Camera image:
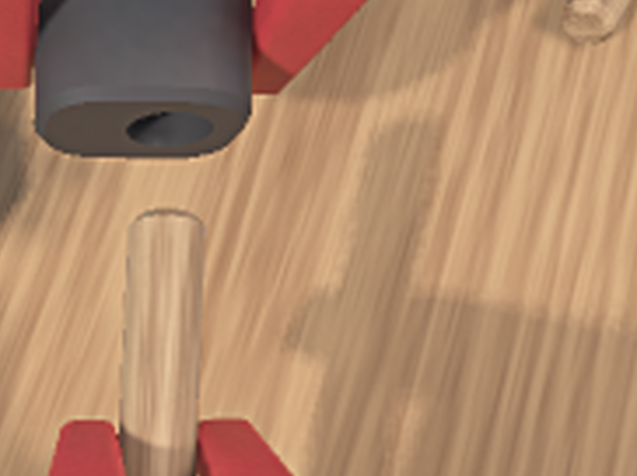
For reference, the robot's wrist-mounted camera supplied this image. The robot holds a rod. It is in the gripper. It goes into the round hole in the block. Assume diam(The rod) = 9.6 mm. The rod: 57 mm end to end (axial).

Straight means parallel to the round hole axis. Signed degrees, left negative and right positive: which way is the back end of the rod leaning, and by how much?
-2°

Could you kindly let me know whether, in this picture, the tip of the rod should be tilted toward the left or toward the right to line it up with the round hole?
The tip should be tilted toward the left.

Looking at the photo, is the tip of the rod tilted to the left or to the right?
To the right.

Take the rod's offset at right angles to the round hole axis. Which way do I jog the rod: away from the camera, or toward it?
away

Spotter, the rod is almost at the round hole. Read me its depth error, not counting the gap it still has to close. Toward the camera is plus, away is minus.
+5 mm

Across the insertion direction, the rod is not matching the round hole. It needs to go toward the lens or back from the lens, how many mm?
Back from the lens, 5 mm.
